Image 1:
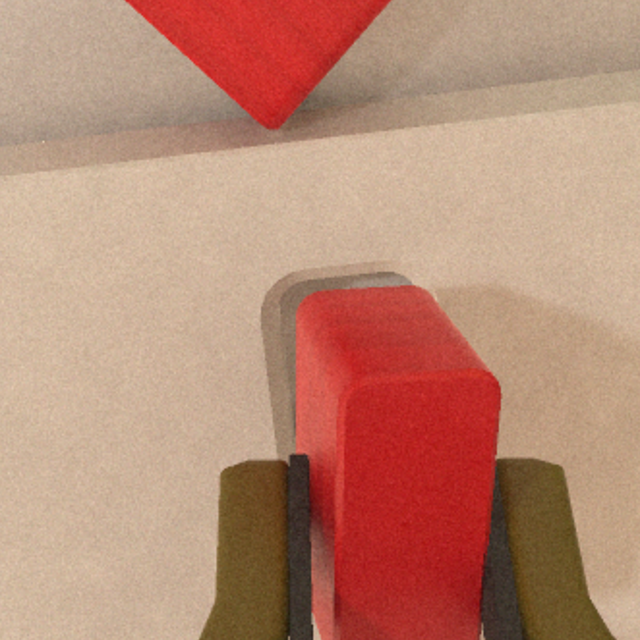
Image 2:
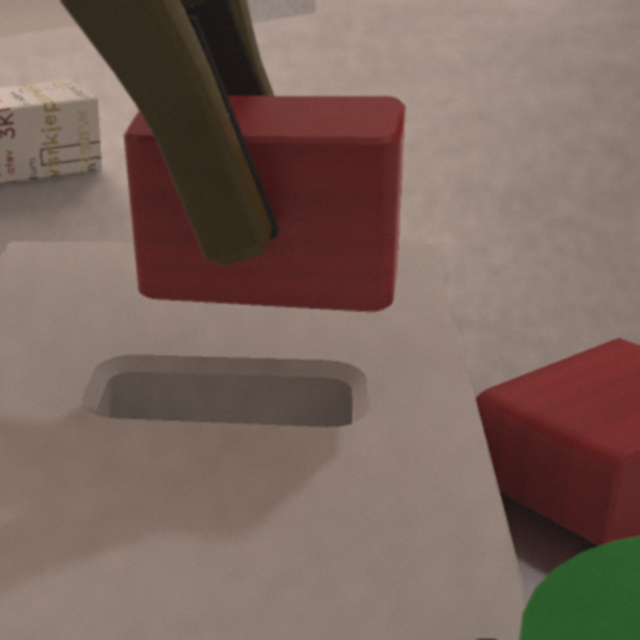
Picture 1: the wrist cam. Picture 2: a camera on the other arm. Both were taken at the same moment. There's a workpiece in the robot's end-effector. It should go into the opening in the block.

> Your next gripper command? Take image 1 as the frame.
Tilt the workpiece's tail end 8° left, pivoting on its leading end. Twist it 6° counterclockwise, as seen from its tail end. Shift the workpiece 6 mm away from the camera. Then push it straight in.

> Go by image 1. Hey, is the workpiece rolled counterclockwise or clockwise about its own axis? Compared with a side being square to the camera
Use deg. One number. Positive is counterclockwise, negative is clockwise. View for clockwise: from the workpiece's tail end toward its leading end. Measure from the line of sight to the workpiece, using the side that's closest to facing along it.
-24

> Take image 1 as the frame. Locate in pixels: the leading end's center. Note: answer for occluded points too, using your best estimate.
(361, 436)

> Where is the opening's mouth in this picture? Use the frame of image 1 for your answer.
(358, 422)

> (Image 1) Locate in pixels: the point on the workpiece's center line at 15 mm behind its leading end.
(391, 499)

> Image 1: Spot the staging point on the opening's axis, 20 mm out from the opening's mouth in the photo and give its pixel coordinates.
(368, 497)

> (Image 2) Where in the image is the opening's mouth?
(223, 388)

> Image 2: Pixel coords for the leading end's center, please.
(266, 280)

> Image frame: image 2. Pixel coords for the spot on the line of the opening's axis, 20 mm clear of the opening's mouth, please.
(222, 259)

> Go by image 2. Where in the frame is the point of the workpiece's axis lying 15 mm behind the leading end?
(264, 182)

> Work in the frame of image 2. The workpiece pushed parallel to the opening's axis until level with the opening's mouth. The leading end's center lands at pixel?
(266, 389)

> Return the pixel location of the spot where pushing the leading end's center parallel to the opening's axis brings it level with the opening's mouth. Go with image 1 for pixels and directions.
(353, 377)

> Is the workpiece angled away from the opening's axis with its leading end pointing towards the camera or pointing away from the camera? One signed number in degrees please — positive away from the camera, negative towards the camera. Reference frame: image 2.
8

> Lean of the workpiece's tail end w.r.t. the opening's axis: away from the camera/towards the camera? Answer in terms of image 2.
towards

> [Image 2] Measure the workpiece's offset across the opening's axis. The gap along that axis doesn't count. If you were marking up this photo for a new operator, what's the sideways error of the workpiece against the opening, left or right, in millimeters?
Right, 6 mm

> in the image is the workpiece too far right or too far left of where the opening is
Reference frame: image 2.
too far right
